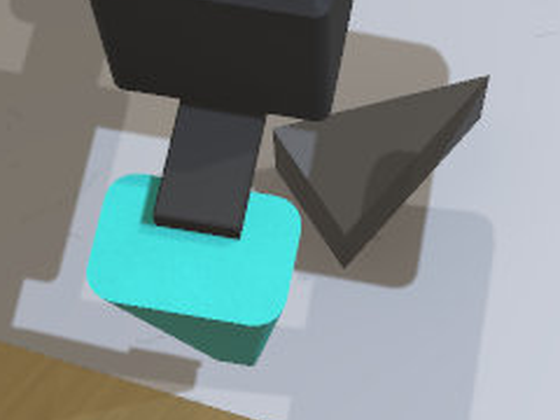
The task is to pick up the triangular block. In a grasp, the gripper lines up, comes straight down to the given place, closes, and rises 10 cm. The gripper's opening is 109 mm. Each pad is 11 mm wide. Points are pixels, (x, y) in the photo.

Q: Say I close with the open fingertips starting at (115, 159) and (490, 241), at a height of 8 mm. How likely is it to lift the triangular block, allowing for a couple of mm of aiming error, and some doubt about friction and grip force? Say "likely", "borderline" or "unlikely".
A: borderline
